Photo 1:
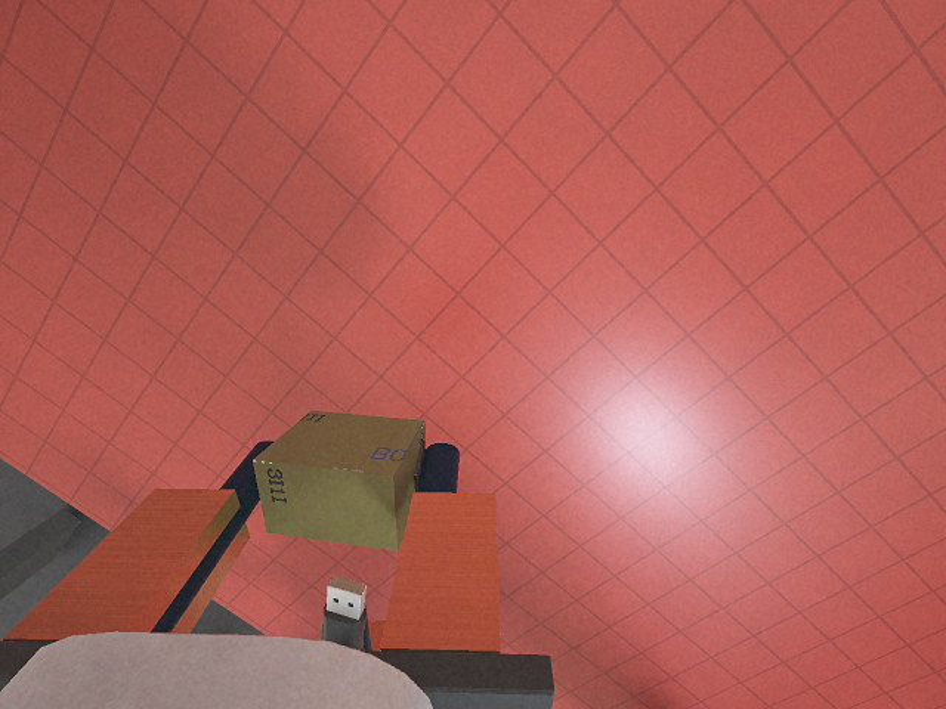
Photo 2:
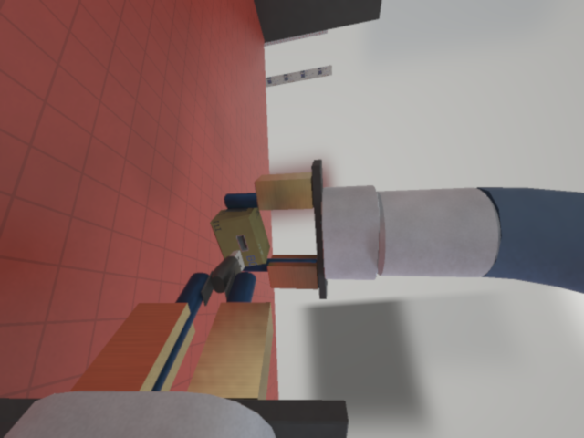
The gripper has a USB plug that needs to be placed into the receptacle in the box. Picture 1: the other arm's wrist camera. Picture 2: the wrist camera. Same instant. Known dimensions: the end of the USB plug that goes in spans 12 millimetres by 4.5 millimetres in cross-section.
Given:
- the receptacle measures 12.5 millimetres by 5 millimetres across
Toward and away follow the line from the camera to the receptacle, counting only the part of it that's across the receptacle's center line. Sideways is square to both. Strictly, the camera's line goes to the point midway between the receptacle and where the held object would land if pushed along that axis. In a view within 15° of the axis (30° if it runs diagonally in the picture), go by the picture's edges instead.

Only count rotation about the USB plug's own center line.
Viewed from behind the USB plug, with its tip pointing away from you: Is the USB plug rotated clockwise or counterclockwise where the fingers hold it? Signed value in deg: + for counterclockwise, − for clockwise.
+11.5
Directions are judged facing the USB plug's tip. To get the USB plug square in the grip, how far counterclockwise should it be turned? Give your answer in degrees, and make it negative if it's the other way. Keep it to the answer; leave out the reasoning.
+11.5
